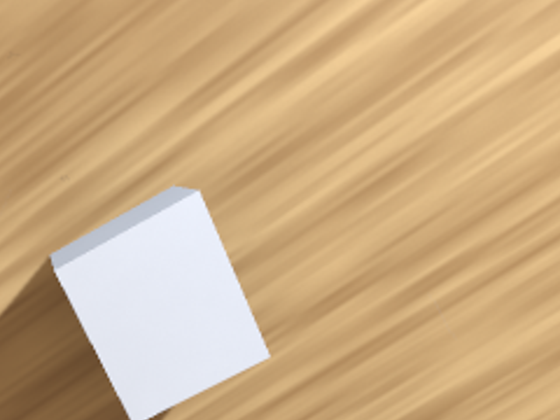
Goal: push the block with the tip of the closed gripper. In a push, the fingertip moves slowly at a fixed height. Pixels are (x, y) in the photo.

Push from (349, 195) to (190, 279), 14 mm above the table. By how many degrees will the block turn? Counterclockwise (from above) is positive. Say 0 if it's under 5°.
0
